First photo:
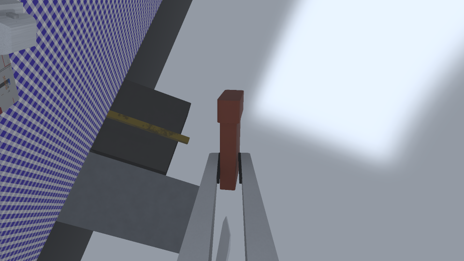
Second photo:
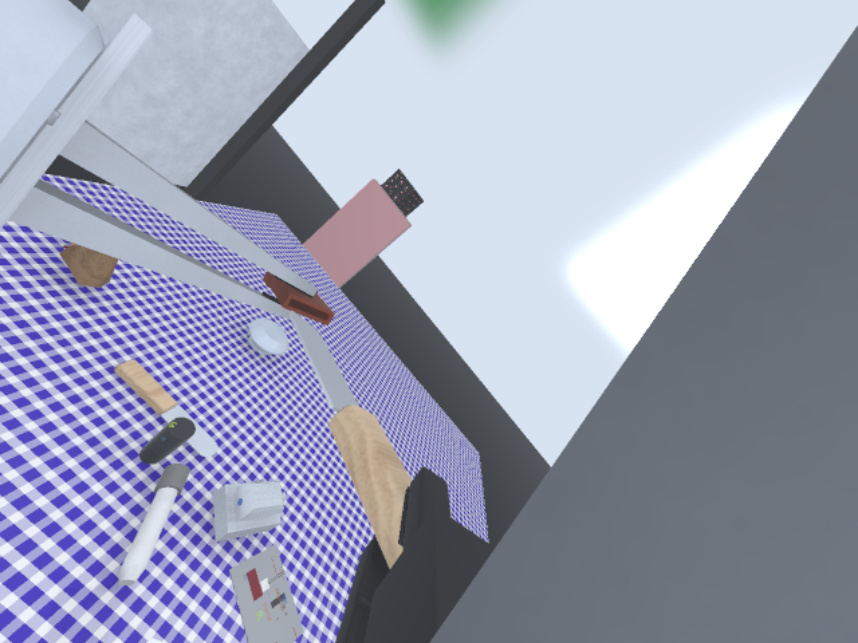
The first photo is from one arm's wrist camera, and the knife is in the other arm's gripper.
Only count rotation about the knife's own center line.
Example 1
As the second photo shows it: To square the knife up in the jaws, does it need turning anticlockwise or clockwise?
anticlockwise
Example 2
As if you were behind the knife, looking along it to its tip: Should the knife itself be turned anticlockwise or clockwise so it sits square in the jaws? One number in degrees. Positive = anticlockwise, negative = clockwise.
11.9
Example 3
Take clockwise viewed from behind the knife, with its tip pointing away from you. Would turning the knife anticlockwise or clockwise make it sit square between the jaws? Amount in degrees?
11.9° anticlockwise
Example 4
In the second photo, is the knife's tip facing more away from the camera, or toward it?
away
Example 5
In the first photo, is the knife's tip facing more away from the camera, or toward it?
toward
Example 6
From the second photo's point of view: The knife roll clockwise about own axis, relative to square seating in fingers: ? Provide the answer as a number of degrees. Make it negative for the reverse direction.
11.9
